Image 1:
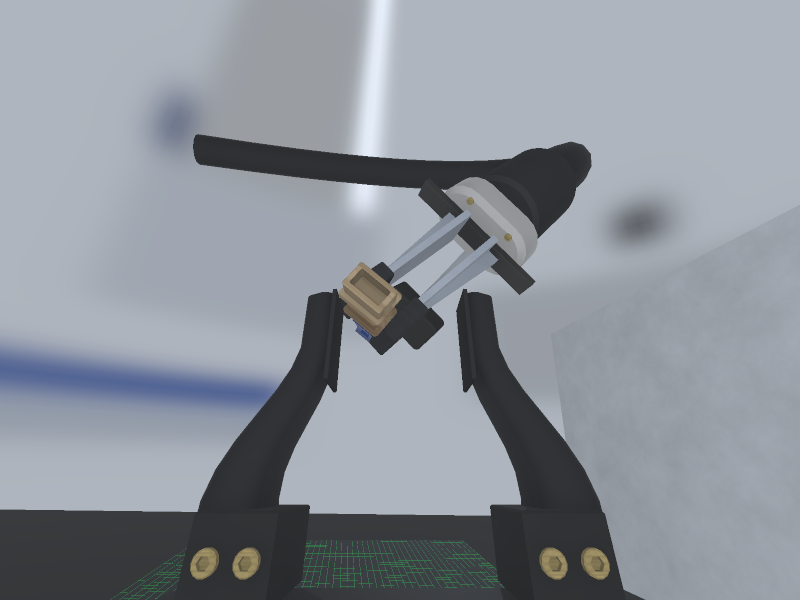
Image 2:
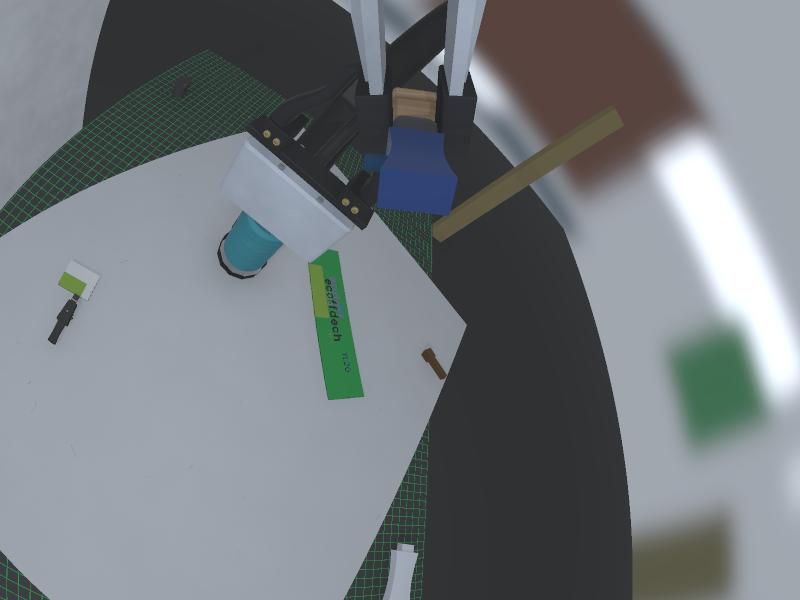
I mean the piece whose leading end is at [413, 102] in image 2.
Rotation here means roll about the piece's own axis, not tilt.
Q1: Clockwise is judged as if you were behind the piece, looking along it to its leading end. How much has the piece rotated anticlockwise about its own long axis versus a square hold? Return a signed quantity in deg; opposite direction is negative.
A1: -7
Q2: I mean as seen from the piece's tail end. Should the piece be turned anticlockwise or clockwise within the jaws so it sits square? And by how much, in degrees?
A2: Anticlockwise, 7°
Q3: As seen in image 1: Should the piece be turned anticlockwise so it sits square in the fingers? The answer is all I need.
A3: No
